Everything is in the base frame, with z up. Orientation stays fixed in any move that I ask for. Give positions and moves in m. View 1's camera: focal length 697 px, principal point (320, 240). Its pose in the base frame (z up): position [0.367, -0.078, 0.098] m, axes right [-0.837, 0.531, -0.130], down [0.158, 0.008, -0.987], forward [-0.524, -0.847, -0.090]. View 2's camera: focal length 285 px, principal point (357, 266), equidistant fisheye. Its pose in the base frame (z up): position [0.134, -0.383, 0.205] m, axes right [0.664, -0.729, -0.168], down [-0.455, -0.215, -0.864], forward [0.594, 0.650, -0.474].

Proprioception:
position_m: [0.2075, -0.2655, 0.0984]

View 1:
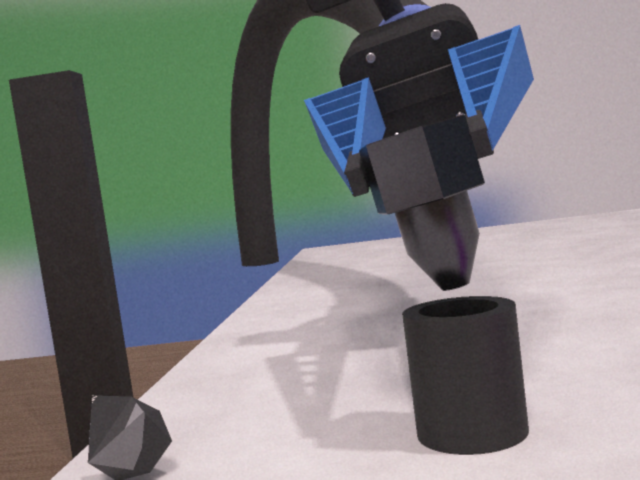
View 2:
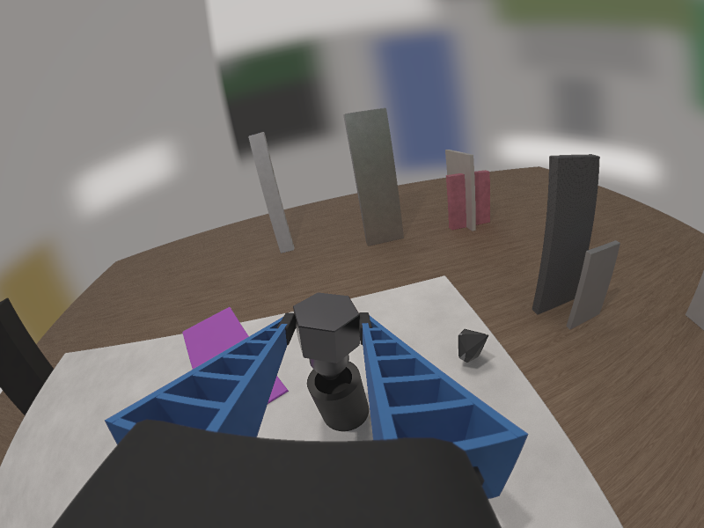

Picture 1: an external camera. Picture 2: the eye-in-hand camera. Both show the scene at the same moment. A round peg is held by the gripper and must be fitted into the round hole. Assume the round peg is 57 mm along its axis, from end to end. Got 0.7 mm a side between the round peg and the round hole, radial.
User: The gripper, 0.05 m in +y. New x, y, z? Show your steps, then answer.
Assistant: Now at [0.2075, -0.2655, 0.0984]
Move by [0.0000, 0.0500, 0.0000]
x: 0.2075 + 0.0000 = 0.2075
y: -0.2655 + 0.0500 = -0.2155
z: 0.0984 + 0.0000 = 0.0984
Answer: [0.2075, -0.2155, 0.0984]
